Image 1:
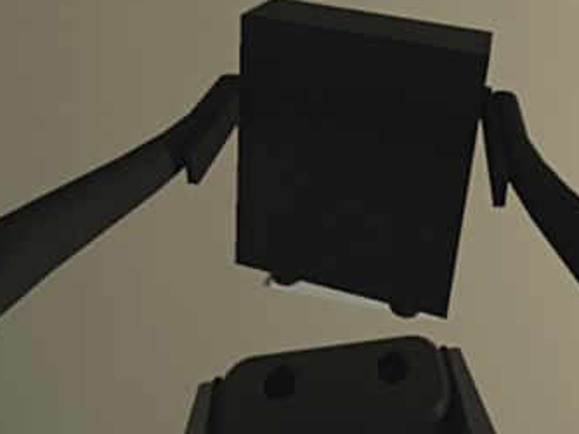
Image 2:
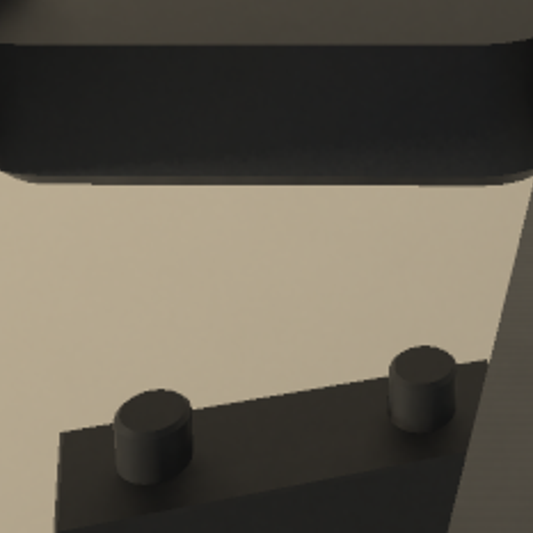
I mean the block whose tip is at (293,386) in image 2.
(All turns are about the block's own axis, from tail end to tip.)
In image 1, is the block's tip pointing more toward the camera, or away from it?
away

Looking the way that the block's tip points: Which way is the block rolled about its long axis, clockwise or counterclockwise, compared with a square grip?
clockwise
